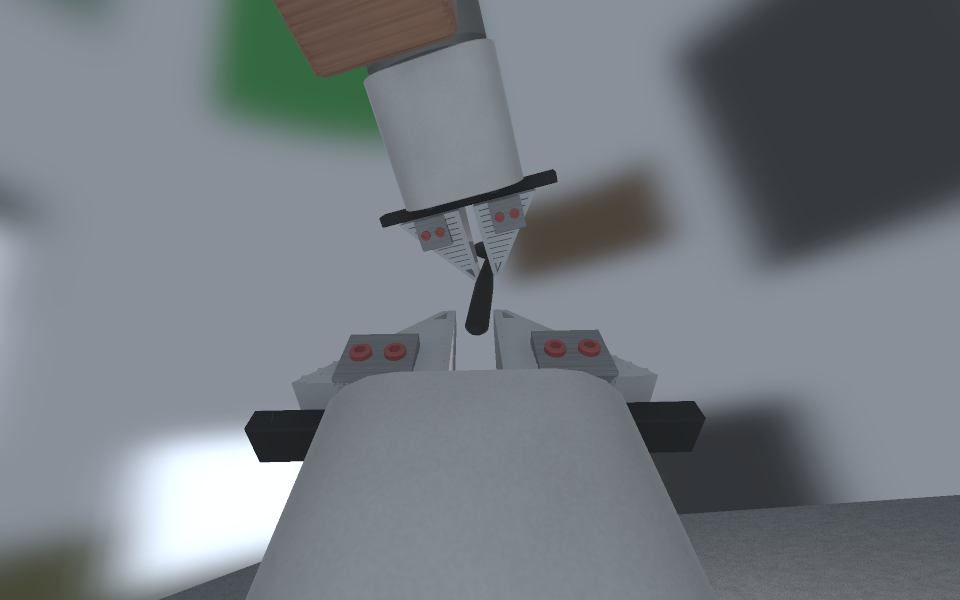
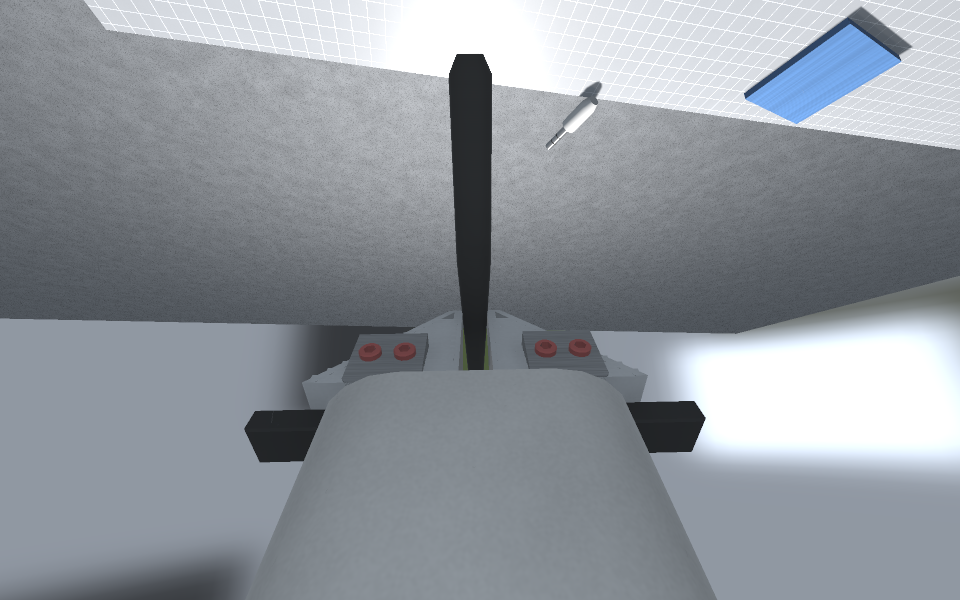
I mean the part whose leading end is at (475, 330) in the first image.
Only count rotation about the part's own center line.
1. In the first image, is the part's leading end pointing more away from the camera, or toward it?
toward

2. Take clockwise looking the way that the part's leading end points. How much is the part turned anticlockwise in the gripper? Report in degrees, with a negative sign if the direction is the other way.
18
